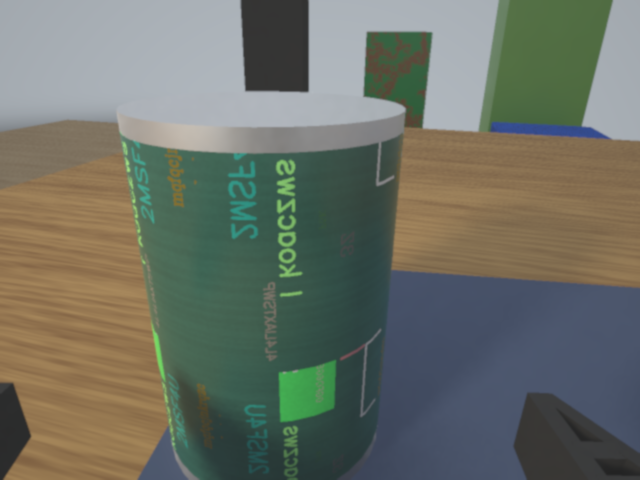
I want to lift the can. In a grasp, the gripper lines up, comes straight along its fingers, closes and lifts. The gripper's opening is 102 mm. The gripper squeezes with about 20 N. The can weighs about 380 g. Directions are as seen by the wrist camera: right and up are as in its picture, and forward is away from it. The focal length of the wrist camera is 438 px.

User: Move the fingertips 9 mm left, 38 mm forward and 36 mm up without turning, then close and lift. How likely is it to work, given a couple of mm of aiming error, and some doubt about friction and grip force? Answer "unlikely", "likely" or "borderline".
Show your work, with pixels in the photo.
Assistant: Open fingertips: (80, 235) and (428, 241)
Their height above the table: 73 mm
Way in: clear.
The fingers overlap it by 32 mm from their tips.
Width at the pads: 72 mm
Once gripped, the pads press on it about 10° from head-on.
Weight: about 380 g
Center of mass: (272, 283)
The pads can hold that.
Answer: likely
